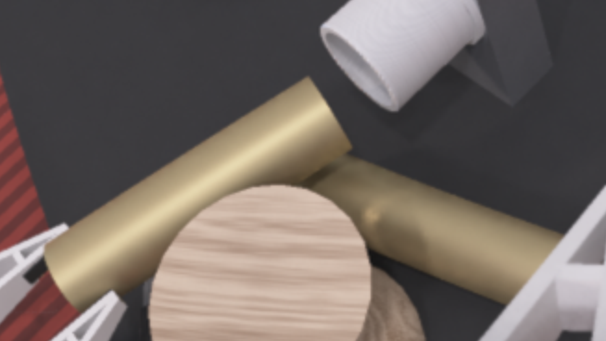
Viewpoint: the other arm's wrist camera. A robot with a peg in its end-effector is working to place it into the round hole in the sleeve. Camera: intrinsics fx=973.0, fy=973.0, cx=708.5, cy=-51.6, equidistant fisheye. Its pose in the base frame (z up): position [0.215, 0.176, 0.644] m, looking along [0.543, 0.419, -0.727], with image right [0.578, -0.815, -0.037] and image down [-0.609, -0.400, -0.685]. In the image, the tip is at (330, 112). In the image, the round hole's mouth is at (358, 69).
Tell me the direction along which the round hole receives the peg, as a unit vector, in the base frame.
[1.00, 0.00, 0.00]

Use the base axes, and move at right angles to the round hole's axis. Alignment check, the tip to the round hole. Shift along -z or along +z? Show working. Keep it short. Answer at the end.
Move toward the bottom of the picture ≈ -4.1 mm, along [0.00, -0.77, -0.64]
Move to the far side ≈ -4.8 mm, along [0.00, 0.64, -0.77]
z: -4.1 × -0.64 + -4.8 × -0.77 = 6.3 mm
Answer: +z

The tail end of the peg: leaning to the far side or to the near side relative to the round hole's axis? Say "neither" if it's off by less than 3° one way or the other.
far side

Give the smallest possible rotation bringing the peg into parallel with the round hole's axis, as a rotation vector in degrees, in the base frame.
[0, 0, 14]

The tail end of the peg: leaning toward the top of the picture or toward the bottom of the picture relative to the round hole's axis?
up

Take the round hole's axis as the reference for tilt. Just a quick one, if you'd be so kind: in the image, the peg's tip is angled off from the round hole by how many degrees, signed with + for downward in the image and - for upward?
+11°

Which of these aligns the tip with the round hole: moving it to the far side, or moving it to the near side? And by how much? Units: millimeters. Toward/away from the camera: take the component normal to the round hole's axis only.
Unclear from this view: somewhere between 15.0 mm to the near side and 2.0 mm to the near side. I'd look again from closer, or from another side.
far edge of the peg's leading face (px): (329, 114)
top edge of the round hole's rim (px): (326, 33)
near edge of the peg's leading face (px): (330, 110)
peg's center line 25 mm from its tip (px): (270, 150)
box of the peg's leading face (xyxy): [308, 76, 352, 148]
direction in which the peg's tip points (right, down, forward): [0.76, -0.49, 0.43]
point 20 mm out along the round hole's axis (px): (316, 108)
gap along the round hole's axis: 16.6 mm
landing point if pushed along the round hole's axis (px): (363, 80)
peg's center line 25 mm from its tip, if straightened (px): (278, 161)
